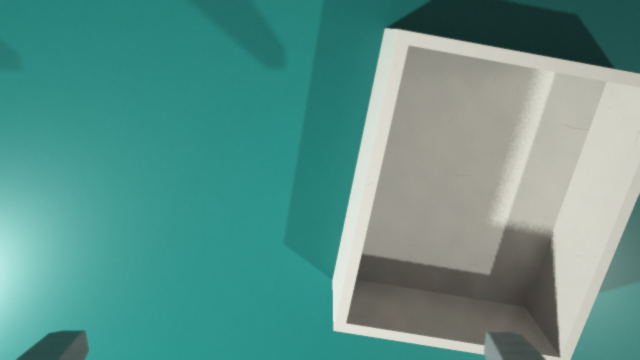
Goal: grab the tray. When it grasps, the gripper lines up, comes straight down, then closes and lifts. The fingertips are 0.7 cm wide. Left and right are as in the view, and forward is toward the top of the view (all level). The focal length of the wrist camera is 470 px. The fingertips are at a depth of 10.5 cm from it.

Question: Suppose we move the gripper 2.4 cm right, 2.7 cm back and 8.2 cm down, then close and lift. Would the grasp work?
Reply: Yes.

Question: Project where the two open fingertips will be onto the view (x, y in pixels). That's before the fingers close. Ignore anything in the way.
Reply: (254, 269) and (473, 269)

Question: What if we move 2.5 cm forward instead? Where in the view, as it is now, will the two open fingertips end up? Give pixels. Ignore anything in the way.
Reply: (68, 237) and (498, 237)

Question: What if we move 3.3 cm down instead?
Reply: (142, 268) and (448, 268)

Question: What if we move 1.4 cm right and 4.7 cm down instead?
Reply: (202, 247) and (483, 247)

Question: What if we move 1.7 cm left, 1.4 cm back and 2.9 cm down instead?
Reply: (84, 317) and (387, 317)
